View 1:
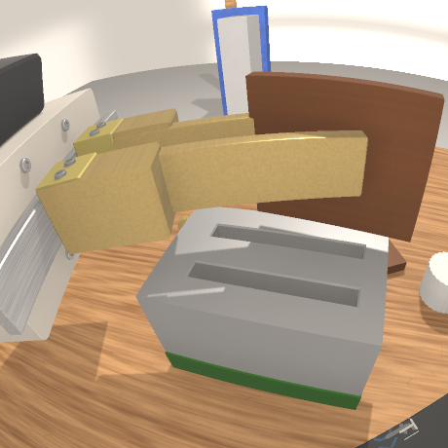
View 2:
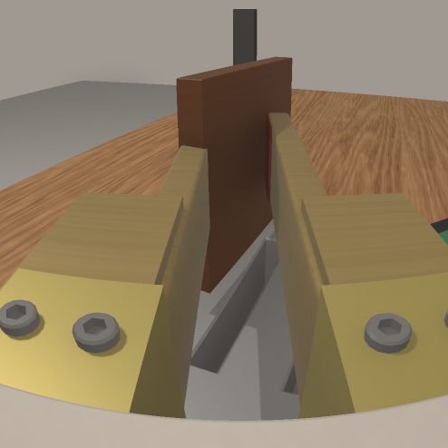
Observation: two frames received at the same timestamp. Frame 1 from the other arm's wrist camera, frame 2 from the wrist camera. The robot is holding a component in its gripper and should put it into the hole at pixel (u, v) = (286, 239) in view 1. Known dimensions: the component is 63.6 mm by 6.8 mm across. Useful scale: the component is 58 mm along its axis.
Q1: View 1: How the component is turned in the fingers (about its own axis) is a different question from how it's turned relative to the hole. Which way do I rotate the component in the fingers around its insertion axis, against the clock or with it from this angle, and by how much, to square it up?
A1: Against the clock, 25°

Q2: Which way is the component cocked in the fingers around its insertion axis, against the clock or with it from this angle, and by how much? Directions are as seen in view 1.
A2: With the clock, 25°

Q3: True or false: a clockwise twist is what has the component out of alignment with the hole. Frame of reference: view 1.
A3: True

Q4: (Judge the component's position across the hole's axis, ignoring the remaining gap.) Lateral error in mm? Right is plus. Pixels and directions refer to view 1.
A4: 19.3 mm

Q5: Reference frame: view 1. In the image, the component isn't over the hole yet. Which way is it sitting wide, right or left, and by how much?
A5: Right, 19.3 mm

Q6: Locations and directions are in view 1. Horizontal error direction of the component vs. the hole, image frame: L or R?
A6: R

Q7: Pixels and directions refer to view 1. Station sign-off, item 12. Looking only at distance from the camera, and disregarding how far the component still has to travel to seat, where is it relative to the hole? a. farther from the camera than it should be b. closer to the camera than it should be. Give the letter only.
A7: a

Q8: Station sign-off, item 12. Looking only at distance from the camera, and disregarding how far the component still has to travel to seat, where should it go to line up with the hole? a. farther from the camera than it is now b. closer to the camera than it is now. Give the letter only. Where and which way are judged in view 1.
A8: b
